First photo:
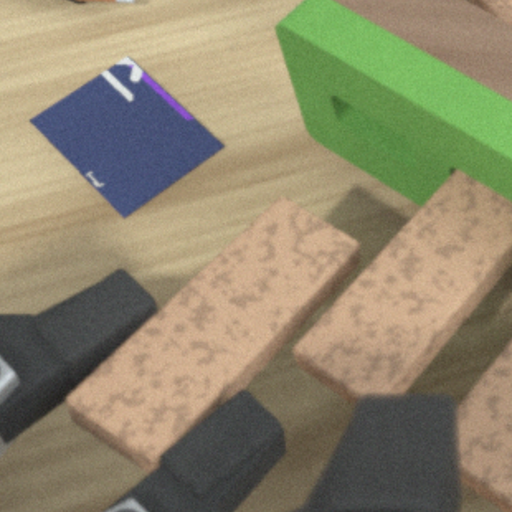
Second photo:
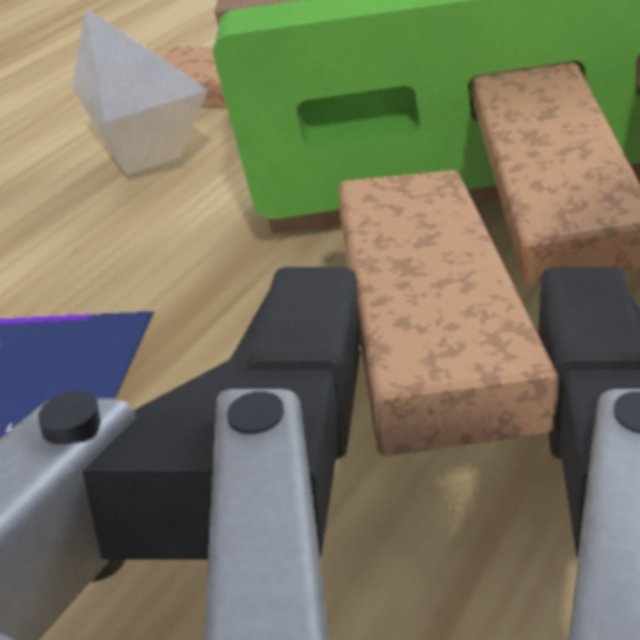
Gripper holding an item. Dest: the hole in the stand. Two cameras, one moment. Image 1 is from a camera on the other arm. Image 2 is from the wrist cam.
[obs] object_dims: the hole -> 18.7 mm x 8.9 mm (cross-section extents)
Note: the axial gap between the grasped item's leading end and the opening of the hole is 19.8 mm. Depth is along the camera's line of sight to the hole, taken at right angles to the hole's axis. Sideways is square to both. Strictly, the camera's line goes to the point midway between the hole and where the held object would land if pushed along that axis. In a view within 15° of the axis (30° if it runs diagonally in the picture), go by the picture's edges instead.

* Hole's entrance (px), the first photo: [373, 132]
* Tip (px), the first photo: [321, 229]
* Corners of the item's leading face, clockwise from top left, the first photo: [283, 195], [359, 242], [358, 262], [283, 217]
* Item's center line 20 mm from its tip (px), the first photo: [242, 308]
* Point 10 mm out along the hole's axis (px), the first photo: [335, 169]
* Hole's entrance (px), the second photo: [359, 117]
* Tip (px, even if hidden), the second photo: [400, 197]
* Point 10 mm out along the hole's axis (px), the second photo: [361, 151]
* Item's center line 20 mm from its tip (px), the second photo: [421, 266]
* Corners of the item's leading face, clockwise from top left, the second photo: [341, 183], [455, 172], [456, 211], [344, 222]
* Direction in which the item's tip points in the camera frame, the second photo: [-0.18, -0.34, 0.93]
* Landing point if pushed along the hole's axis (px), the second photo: [391, 125]
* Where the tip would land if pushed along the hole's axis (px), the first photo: [395, 151]
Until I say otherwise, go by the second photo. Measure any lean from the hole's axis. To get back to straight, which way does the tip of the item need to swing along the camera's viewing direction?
Toward the camera
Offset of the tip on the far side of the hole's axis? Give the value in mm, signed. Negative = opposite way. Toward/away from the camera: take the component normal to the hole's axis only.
1.9
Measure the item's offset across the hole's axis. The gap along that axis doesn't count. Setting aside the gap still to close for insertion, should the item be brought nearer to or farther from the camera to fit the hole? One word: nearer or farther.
nearer
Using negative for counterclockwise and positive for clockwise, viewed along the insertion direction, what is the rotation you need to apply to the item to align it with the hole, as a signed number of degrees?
-6°
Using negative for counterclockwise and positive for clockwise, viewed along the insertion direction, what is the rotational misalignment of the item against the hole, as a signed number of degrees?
+6°
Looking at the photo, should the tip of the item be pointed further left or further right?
It should be pointed further right.
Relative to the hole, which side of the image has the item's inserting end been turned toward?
Left
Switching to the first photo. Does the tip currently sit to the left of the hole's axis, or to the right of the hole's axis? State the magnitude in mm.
5.2 mm right
